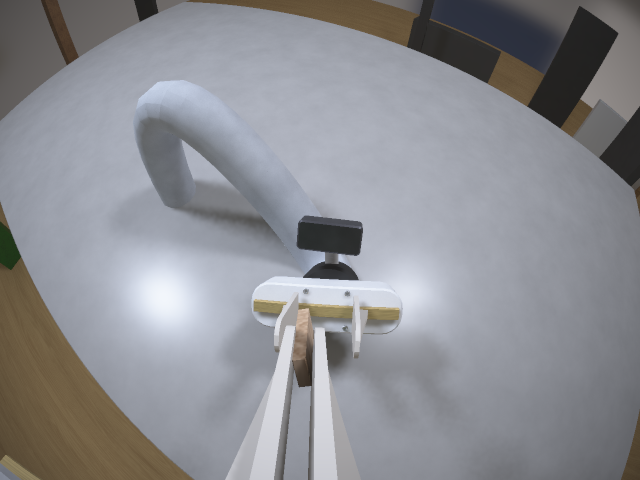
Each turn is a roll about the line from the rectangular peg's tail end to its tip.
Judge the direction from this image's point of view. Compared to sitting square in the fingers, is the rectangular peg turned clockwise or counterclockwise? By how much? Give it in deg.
Counterclockwise, 13 degrees
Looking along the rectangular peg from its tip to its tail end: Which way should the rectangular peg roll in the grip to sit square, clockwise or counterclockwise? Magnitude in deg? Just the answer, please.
Counterclockwise, 13 degrees
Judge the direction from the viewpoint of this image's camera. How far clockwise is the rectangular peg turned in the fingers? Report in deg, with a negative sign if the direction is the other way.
-13
